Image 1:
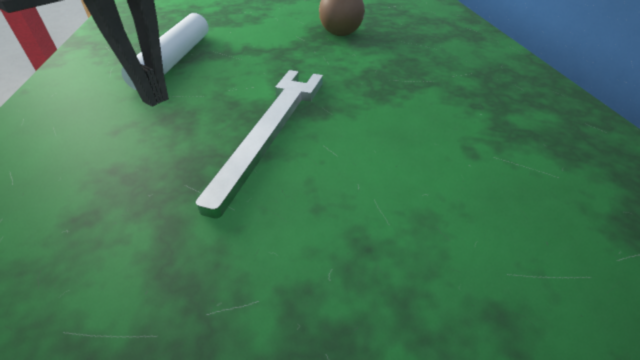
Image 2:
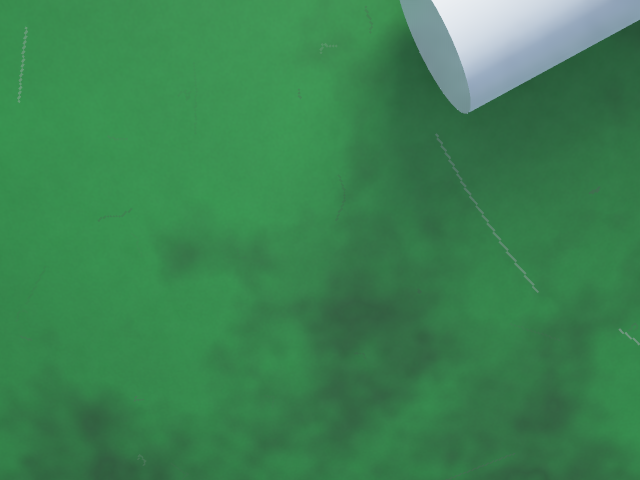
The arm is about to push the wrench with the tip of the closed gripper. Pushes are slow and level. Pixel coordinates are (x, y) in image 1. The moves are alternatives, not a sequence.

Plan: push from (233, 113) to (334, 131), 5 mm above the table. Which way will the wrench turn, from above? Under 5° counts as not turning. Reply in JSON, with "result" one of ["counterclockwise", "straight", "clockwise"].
{"result": "clockwise"}

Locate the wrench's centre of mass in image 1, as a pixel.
(272, 122)

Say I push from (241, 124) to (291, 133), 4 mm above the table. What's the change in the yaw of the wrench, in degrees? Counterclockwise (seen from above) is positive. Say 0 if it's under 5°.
22

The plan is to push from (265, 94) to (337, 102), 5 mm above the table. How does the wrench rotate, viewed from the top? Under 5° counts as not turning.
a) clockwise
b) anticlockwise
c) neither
a

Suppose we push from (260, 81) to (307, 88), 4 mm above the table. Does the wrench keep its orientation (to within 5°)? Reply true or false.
false

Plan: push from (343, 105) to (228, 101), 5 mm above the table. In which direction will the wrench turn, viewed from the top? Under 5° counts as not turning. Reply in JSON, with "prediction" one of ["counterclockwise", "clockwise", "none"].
{"prediction": "counterclockwise"}

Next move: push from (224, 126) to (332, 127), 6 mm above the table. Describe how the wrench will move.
It slides, and turns counterclockwise by about 40° (seen from above).

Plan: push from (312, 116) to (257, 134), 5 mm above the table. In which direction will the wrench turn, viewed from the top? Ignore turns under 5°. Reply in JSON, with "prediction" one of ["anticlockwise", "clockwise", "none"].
{"prediction": "clockwise"}

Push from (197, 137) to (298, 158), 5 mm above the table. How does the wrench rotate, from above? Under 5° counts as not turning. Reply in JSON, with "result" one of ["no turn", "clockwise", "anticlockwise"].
{"result": "anticlockwise"}
